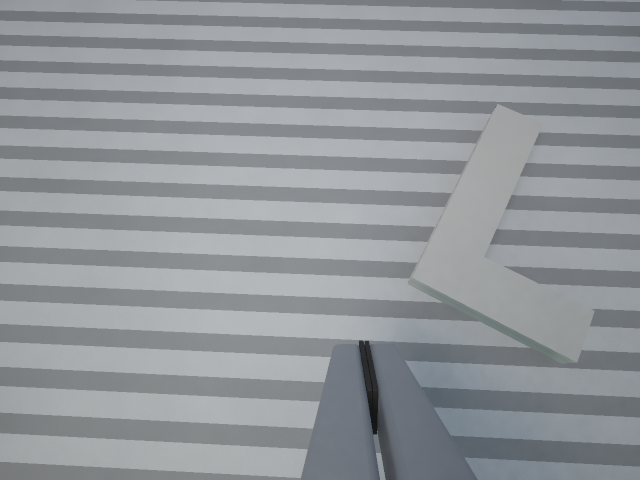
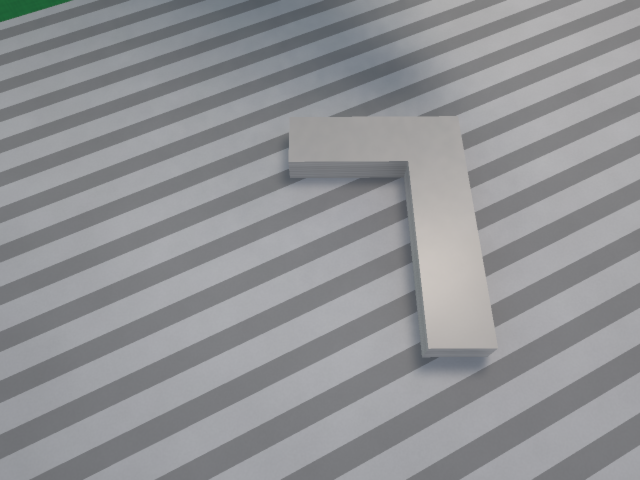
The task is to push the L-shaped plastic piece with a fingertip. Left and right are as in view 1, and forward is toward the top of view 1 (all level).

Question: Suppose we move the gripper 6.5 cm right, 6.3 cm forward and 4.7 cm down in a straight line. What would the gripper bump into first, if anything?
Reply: Nothing
